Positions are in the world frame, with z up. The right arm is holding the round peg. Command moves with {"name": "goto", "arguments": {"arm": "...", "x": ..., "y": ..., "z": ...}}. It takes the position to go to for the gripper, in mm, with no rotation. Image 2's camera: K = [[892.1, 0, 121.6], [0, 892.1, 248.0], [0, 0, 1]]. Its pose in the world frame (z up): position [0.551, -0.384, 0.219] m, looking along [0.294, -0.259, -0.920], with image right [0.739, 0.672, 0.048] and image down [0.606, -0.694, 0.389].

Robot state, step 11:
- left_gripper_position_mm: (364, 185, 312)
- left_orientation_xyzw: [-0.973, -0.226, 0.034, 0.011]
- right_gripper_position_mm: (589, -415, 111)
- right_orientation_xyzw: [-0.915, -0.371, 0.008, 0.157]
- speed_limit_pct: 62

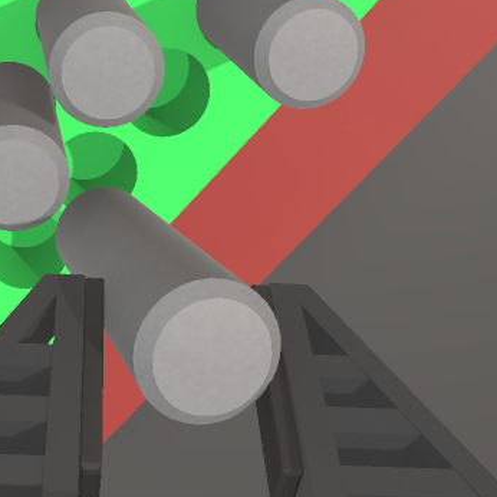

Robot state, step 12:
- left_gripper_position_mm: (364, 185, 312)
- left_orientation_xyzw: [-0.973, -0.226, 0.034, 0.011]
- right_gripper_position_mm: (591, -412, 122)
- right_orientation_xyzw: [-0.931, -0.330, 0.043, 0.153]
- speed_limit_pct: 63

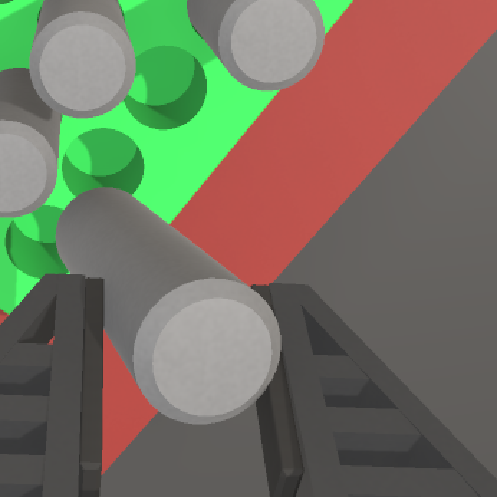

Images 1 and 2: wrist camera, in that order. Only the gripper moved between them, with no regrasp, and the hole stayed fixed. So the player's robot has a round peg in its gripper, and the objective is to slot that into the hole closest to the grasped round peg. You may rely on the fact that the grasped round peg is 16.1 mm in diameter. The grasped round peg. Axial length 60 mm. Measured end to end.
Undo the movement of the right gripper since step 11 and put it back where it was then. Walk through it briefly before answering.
Now at (591, -412, 122)
Move by (-2, -3, -11)
x: 591 - 2 = 589
y: -412 - 3 = -415
z: 122 - 11 = 111
So: {"name": "goto", "arguments": {"arm": "right", "x": 589, "y": -415, "z": 111}}
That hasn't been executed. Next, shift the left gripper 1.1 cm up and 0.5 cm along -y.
{"name": "goto", "arguments": {"arm": "left", "x": 364, "y": 180, "z": 323}}
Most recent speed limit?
63%
